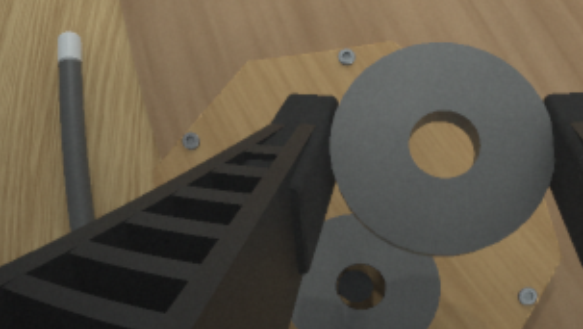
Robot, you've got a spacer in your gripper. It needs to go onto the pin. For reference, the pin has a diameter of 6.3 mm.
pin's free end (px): (355, 286)
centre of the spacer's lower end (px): (440, 153)
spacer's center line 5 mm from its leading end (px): (443, 146)
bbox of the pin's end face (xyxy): [338, 270, 373, 302]

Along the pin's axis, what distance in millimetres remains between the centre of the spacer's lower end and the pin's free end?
Hard to tell from nearly end-on: probably 0 to 9 mm. A look from the side would settle it.
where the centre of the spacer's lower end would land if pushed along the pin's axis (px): (438, 157)
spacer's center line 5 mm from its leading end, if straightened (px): (443, 146)

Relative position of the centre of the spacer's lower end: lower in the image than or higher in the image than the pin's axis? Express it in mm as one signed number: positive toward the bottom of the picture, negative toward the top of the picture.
-26
